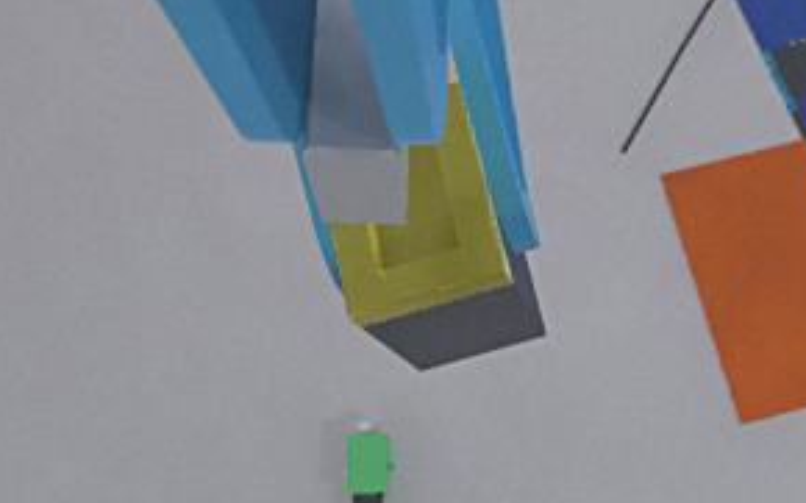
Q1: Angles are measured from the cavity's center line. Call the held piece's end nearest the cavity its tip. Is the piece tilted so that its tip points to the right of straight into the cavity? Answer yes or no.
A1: no
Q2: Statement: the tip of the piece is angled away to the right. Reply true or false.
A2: false
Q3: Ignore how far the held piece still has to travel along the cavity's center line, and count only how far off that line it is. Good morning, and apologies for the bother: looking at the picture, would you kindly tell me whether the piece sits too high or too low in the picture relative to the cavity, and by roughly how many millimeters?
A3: Too low, by 2.9 mm
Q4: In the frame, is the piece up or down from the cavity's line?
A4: It's down from the line in the frame.
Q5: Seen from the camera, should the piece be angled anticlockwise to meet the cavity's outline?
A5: Yes
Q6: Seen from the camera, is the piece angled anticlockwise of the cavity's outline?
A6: No
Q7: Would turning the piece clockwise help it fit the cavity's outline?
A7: No.
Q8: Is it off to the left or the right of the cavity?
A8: right
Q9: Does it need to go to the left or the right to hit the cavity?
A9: left
